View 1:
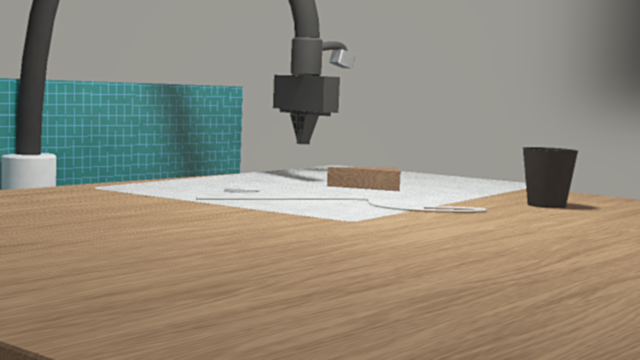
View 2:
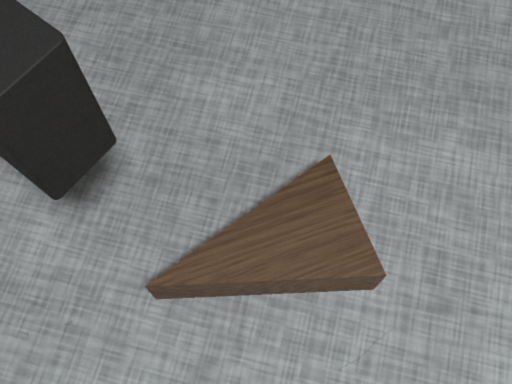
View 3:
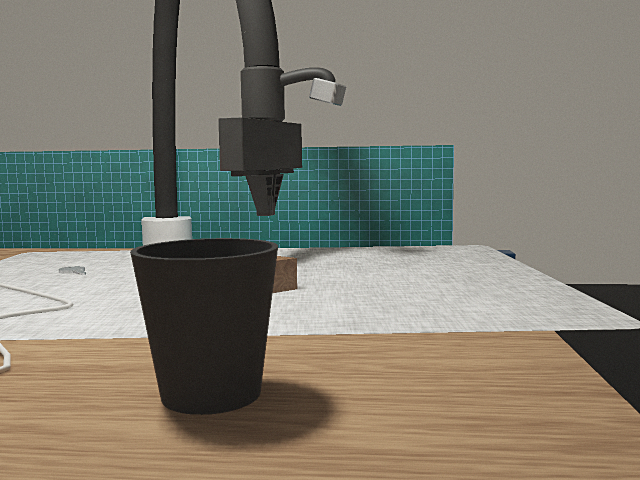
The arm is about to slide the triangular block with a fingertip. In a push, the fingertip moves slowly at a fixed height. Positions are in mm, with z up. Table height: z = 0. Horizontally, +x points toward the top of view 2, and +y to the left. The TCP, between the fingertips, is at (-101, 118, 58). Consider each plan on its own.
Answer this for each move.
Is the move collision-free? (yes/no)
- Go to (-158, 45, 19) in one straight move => no
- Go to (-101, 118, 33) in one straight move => yes
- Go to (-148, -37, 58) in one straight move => yes
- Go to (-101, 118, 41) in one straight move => yes
